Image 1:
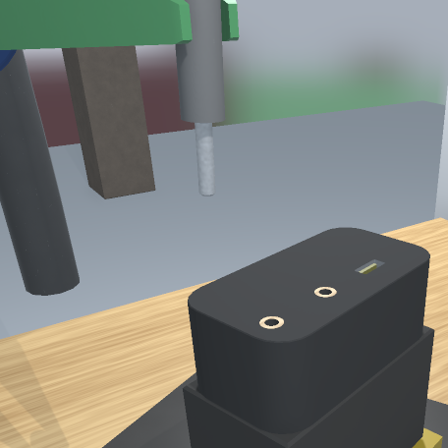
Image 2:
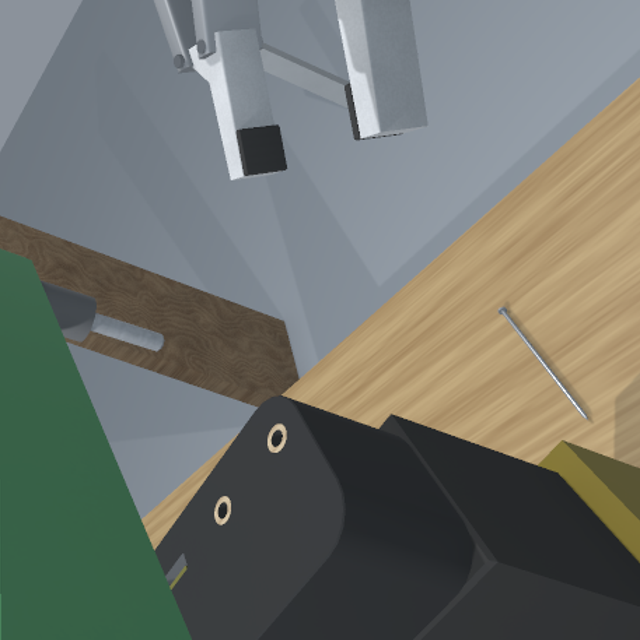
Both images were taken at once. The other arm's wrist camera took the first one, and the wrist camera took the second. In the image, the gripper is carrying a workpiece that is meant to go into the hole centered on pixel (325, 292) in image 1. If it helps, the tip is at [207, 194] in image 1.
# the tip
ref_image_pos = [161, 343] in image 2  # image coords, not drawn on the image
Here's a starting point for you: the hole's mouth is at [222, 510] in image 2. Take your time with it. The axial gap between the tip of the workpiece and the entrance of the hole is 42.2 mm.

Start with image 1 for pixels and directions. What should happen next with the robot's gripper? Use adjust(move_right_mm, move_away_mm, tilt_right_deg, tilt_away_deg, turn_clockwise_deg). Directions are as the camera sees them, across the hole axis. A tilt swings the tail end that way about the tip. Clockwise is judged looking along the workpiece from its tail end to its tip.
adjust(31.8, 27.3, -2, -1, 0)
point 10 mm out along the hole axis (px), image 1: [325, 264]
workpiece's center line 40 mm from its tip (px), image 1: [197, 11]
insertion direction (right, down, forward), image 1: [-0.02, 0.87, 0.49]
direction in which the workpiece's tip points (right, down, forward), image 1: [-0.05, 0.88, 0.47]
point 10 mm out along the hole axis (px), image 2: [189, 500]
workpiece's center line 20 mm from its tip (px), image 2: [77, 316]
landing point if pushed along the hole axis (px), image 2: [320, 399]
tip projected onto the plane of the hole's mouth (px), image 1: [221, 340]
